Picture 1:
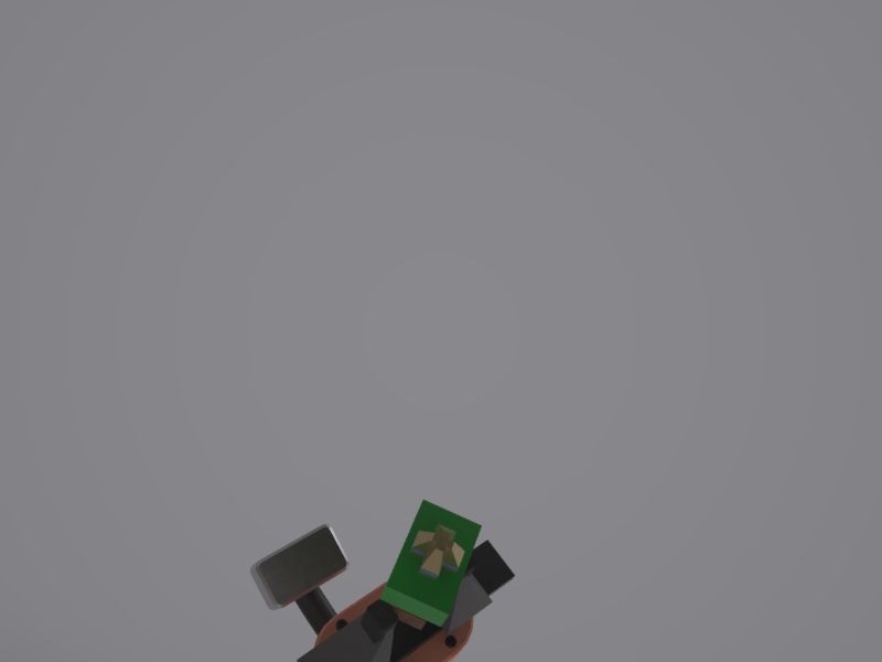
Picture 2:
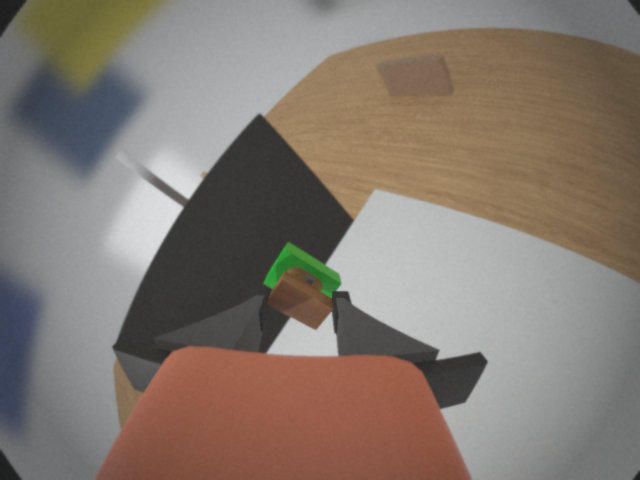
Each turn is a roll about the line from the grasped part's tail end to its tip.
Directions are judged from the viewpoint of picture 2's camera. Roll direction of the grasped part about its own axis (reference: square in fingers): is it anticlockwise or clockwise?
clockwise
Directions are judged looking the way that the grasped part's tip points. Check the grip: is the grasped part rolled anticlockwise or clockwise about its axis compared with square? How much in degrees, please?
clockwise, 32 degrees
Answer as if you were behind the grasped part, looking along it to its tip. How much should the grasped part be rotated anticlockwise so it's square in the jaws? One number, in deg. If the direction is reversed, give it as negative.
32
